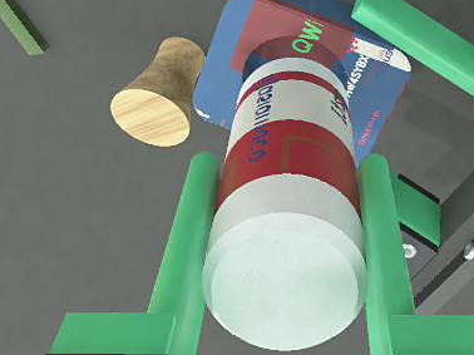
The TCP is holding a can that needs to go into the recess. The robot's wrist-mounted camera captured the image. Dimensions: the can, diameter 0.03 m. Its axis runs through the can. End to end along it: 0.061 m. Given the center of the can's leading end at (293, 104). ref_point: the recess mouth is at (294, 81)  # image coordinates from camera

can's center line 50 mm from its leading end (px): (286, 243)
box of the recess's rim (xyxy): [242, 35, 347, 125]
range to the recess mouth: 18.8 cm
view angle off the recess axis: 37°
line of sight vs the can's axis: 31°
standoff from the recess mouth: 12.2 mm
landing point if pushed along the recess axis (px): (299, 77)
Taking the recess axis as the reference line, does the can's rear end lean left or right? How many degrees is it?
right, 5°
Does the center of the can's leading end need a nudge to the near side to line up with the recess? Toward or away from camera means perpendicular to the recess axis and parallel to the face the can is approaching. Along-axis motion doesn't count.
no
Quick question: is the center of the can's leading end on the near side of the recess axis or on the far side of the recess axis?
near side
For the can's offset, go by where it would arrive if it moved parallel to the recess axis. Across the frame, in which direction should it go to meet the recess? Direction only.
left
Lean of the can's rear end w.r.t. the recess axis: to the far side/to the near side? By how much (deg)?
near side, 8°
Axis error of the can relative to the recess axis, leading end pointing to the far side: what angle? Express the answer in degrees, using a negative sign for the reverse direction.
8
